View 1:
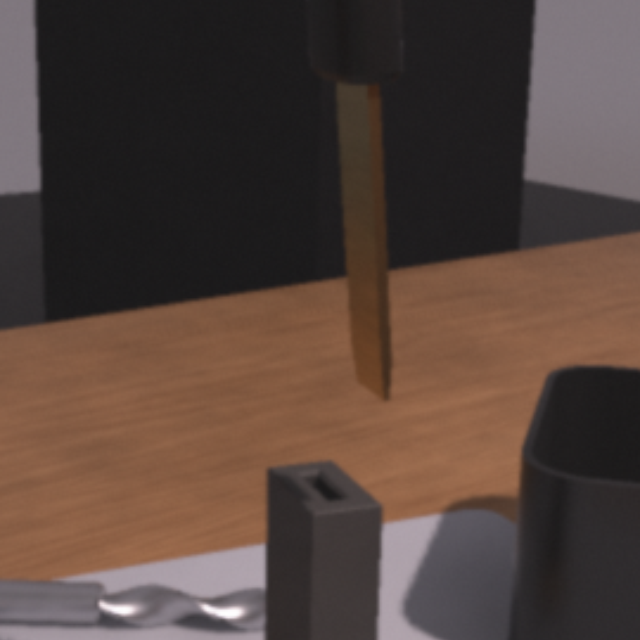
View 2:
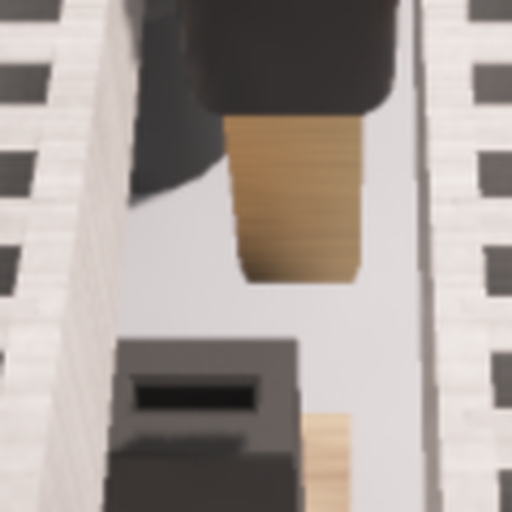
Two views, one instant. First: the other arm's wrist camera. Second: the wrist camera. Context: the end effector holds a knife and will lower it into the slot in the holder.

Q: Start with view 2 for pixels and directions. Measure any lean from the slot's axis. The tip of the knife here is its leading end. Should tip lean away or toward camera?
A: toward
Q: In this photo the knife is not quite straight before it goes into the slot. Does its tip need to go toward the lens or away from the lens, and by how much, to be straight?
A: Toward the lens, 5°
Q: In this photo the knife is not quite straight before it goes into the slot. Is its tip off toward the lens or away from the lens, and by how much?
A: Away from the lens, 5°
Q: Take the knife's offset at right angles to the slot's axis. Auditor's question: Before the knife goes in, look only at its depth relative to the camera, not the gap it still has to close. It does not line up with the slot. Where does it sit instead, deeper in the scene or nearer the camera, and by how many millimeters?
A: Deeper in the scene, 2 mm
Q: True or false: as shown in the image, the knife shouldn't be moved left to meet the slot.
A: False
